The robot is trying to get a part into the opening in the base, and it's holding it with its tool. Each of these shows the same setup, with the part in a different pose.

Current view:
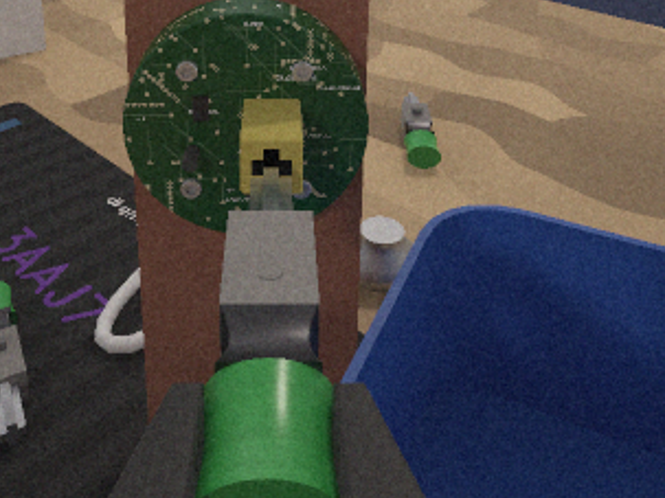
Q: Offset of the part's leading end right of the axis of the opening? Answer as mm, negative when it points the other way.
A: 0.0
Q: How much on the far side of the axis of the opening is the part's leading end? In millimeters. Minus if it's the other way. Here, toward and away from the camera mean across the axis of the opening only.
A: 0.0
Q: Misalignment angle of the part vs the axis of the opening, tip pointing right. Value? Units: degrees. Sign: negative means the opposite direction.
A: 0
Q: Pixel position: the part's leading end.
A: (271, 184)

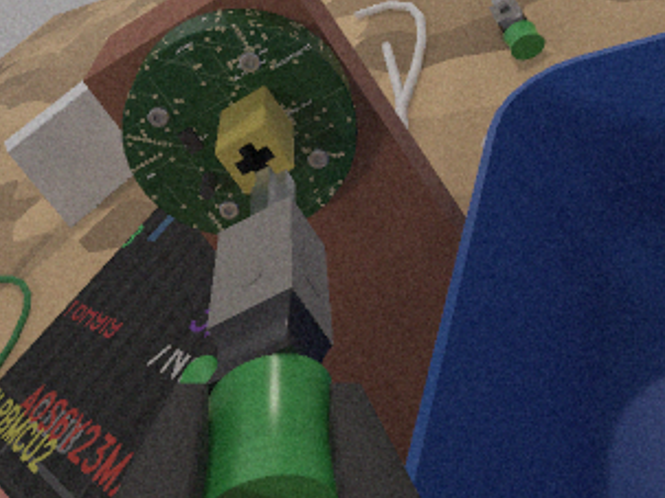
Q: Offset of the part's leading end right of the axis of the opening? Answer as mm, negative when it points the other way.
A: 3.5
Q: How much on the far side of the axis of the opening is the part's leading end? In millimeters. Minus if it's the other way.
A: -2.2
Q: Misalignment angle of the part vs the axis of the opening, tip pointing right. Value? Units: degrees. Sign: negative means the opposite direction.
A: 0
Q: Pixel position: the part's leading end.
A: (273, 183)

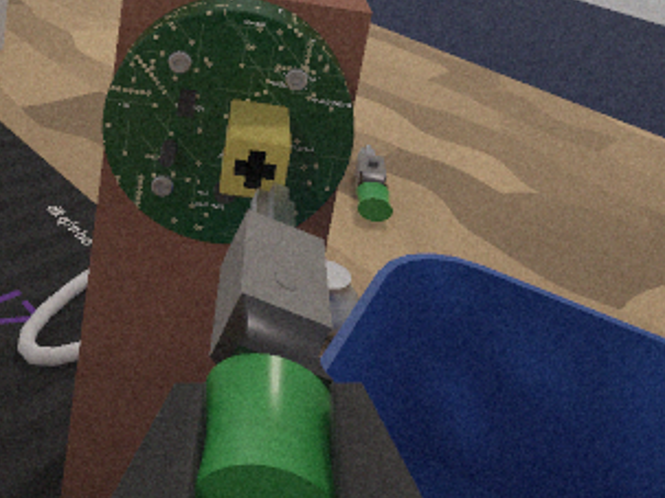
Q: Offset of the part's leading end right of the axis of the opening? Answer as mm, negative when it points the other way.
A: 3.4
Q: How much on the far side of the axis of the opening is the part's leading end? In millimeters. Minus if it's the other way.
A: 5.1
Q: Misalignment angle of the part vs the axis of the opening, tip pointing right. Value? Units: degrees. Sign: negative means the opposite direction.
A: 1
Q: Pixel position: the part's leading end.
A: (273, 200)

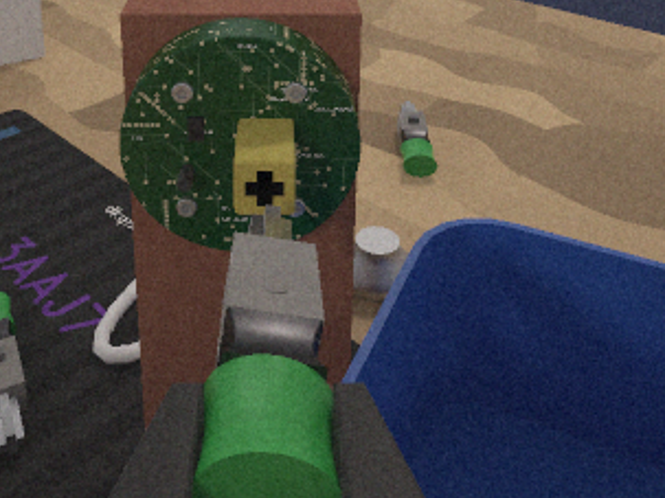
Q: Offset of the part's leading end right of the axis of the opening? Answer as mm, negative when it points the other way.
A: 1.1
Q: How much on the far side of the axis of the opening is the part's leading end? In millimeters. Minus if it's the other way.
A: 2.3
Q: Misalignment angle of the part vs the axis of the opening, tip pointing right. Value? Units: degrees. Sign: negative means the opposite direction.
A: 0
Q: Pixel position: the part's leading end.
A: (270, 223)

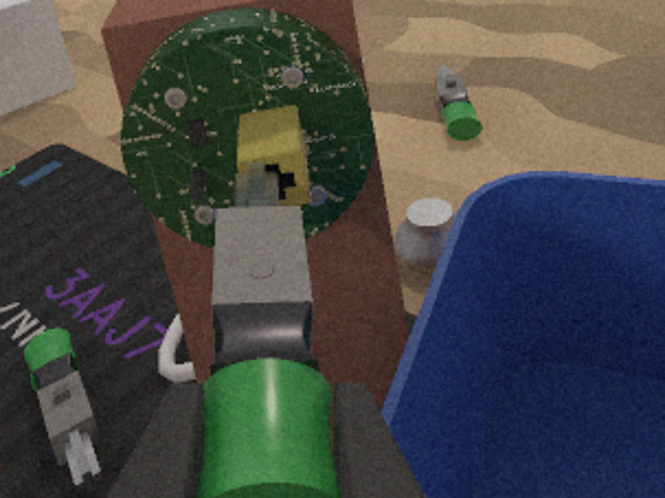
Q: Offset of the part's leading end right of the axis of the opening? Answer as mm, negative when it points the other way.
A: -3.1
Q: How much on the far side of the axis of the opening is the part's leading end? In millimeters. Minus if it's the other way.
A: -1.1
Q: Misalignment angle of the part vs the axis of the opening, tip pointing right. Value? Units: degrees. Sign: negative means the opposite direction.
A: -2
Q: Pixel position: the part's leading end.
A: (256, 178)

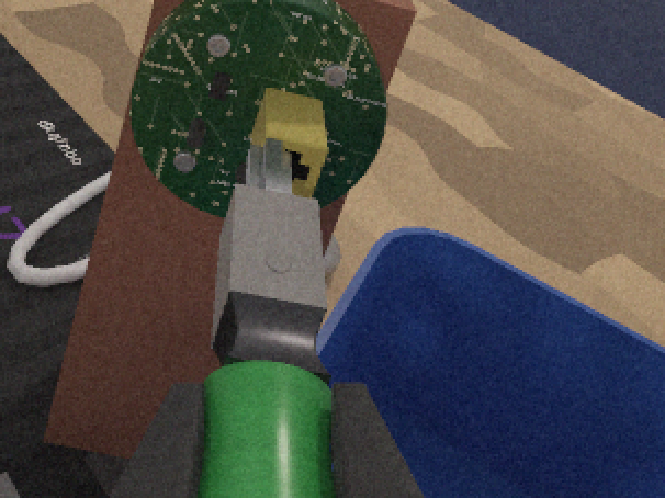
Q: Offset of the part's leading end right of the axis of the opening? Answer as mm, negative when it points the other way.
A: -3.4
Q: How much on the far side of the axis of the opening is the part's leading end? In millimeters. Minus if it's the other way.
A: -3.3
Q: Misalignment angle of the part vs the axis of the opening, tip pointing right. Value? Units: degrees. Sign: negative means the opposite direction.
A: 0
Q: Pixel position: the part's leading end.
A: (268, 154)

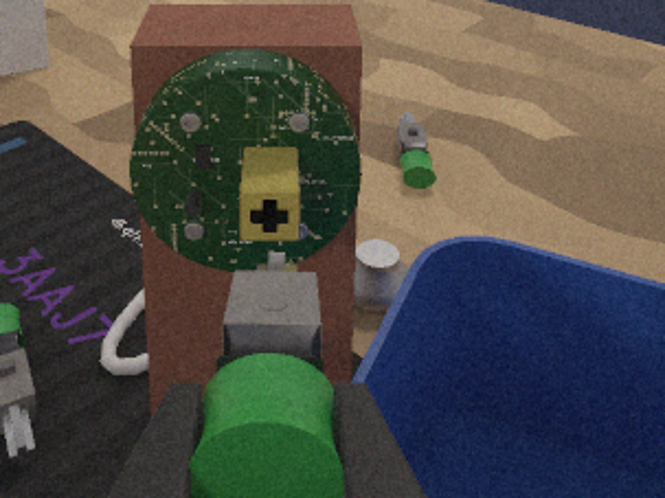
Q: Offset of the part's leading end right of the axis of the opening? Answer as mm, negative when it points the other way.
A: 1.4
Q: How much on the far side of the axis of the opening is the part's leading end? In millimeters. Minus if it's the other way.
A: 1.7
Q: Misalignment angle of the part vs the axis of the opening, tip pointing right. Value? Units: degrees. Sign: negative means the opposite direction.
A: 1
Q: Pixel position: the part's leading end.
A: (277, 271)

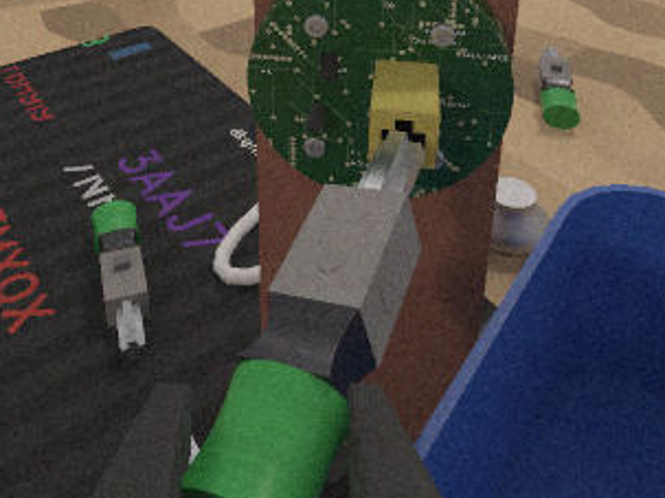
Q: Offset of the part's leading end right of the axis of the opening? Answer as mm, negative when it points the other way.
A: 0.0
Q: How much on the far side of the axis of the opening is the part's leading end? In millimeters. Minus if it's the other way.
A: -0.1
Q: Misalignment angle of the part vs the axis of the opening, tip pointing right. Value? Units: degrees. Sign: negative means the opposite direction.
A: 15
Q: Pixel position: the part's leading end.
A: (402, 147)
